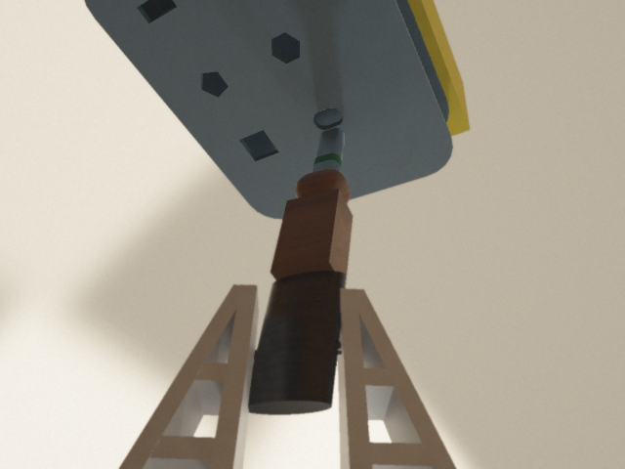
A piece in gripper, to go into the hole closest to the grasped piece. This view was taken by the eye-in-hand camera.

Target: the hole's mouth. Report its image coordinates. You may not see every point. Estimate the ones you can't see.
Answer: (327, 119)
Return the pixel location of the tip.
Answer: (332, 136)
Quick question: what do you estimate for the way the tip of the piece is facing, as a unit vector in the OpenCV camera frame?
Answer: [0.13, -0.73, 0.67]
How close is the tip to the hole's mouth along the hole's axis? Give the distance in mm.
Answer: 2 mm
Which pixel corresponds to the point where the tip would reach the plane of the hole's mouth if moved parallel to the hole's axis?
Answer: (333, 130)
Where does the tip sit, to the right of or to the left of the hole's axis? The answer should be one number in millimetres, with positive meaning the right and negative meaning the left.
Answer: 2
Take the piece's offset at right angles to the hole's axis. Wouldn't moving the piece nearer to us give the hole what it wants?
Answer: Yes
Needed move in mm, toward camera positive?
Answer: 3 mm
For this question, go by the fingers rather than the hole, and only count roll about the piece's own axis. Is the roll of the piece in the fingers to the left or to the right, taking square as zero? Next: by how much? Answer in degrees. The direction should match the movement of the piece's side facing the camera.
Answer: left, 26 degrees
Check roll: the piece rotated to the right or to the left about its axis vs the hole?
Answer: right
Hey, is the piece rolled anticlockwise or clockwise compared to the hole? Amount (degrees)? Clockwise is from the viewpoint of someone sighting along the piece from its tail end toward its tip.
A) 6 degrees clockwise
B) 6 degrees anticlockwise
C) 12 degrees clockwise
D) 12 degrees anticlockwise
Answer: A
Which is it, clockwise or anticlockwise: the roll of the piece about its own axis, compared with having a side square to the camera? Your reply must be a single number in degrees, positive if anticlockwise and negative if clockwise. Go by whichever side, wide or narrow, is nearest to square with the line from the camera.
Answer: 30
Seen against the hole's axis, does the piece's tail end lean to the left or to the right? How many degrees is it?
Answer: 0 degrees
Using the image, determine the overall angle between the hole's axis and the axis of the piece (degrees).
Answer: 0 degrees
